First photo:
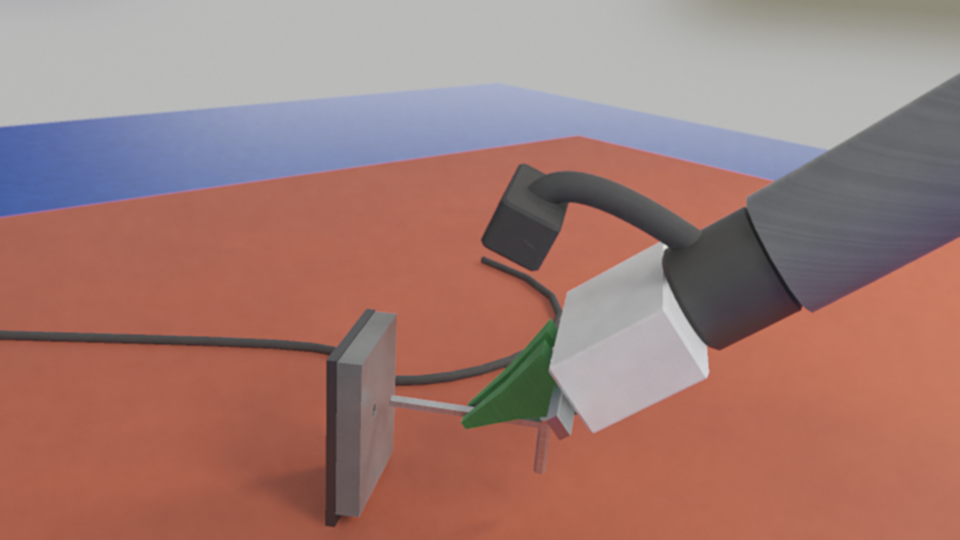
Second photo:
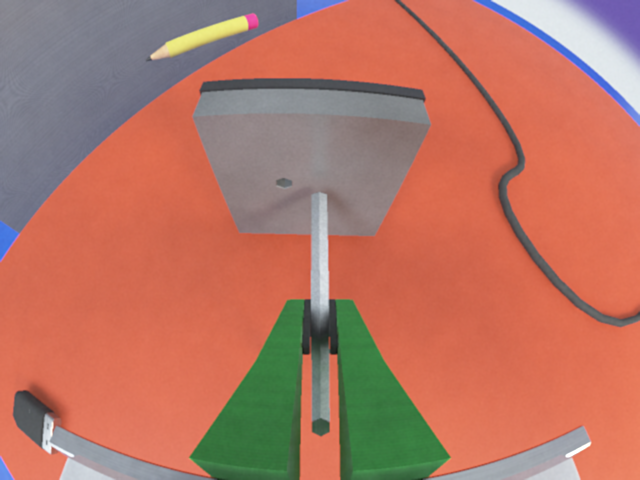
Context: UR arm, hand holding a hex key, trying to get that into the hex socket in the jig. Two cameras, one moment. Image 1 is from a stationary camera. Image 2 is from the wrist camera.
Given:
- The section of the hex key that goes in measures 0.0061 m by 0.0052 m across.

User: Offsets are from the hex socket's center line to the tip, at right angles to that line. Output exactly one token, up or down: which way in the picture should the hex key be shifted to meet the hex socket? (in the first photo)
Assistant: down

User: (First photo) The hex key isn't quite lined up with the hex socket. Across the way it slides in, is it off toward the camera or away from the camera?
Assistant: away

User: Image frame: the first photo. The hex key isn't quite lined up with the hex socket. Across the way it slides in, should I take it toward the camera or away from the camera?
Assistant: toward

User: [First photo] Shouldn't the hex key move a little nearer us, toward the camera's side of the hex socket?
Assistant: Yes

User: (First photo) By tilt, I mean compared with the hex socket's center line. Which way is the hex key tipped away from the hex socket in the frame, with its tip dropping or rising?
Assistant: rising

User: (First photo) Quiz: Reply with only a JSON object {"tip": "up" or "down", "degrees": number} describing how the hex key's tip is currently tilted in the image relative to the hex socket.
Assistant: {"tip": "up", "degrees": 2}
